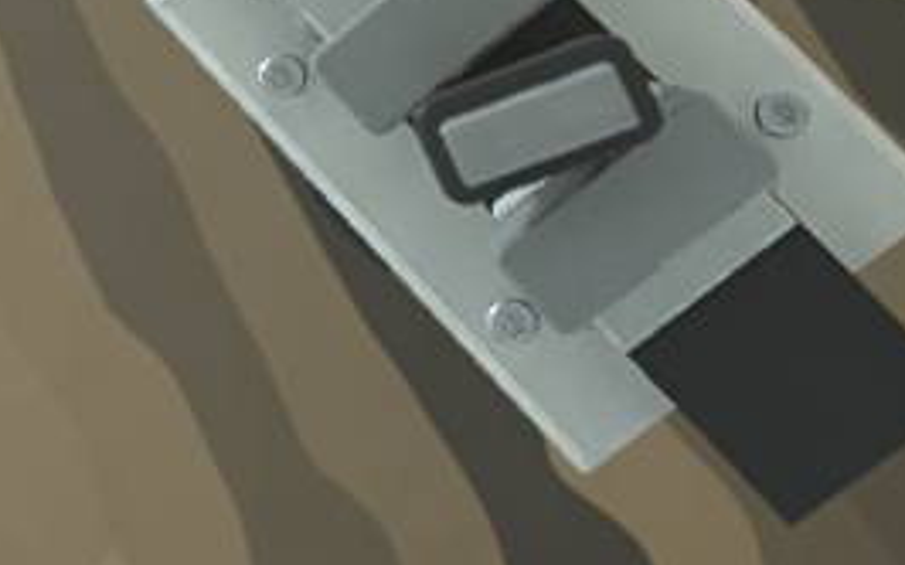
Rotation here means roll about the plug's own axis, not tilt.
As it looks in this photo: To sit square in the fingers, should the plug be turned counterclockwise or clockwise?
Counterclockwise
